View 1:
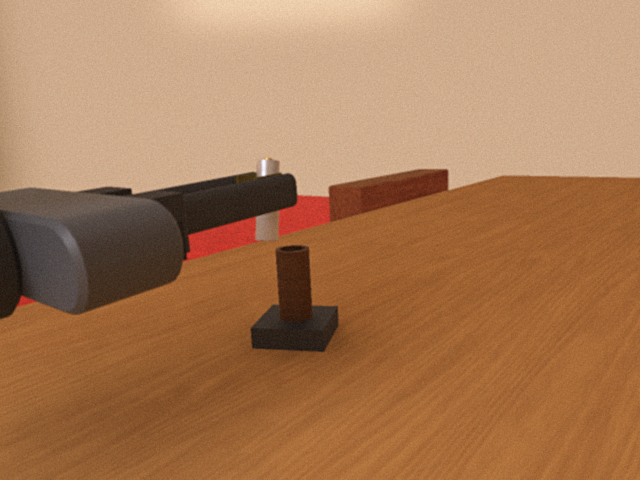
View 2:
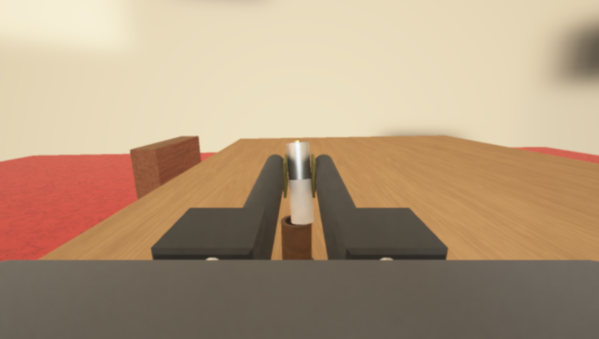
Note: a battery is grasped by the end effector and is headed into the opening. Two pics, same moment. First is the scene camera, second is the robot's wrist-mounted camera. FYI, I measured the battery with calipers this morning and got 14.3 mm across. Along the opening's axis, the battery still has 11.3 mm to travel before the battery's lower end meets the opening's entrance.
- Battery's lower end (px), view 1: (267, 240)
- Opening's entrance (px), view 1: (292, 248)
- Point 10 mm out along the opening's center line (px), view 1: (291, 234)
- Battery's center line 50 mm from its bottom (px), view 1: (268, 160)
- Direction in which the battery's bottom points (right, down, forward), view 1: [-0.02, 1.00, 0.05]
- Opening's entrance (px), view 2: (296, 220)
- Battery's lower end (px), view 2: (302, 221)
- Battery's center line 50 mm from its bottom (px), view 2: (297, 142)
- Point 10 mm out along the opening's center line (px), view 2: (296, 207)
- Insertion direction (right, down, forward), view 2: [0.01, 0.97, 0.23]
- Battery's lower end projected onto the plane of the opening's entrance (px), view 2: (302, 238)
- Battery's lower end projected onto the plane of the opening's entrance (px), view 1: (268, 257)
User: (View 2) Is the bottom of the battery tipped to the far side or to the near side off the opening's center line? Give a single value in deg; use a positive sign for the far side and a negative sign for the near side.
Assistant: -10
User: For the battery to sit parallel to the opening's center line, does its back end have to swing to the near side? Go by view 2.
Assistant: Yes
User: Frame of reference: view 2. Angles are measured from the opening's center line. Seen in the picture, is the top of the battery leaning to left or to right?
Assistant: left
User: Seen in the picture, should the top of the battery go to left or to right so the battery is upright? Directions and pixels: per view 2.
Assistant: right
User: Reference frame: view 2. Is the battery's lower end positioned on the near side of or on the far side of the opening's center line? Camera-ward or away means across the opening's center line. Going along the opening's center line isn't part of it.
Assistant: Near side
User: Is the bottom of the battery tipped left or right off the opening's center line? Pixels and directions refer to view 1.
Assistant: Left
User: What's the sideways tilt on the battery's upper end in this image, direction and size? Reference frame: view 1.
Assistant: Right, 5°
